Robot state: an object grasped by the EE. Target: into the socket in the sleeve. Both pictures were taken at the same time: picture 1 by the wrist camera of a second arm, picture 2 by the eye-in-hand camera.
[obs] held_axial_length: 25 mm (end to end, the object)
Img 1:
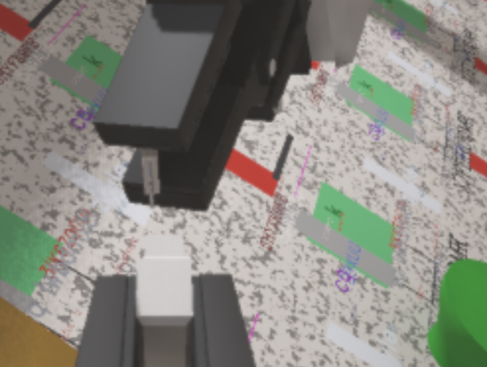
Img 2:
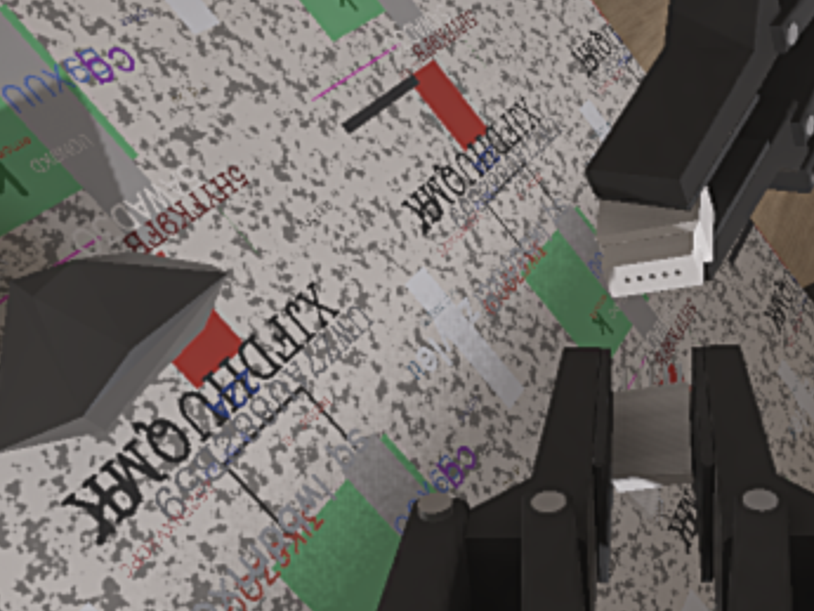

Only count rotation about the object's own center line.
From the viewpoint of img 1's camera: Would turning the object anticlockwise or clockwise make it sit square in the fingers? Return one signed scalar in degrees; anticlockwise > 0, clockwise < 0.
12
